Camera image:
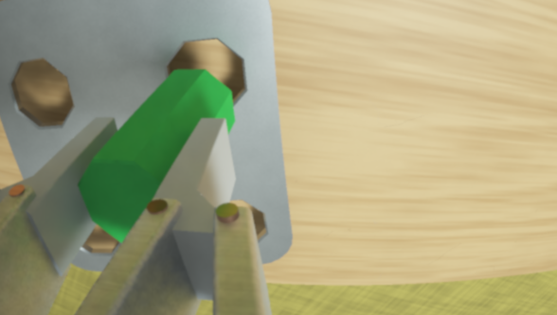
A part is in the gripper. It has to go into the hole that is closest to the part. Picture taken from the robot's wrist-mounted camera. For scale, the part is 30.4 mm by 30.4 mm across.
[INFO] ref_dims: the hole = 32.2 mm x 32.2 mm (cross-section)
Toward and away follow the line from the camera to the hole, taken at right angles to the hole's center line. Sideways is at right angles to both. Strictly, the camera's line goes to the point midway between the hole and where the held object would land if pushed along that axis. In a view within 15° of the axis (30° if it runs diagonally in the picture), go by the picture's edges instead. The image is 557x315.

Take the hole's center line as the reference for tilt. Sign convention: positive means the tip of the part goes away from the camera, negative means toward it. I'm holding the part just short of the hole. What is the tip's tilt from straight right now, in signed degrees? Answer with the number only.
-5
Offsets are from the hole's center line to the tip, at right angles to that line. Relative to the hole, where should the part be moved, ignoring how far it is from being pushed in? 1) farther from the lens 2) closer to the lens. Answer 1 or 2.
2
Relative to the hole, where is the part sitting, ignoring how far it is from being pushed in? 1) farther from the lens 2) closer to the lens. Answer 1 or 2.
1
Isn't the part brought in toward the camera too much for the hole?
No
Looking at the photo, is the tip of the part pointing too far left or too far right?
It's pointing too far right.
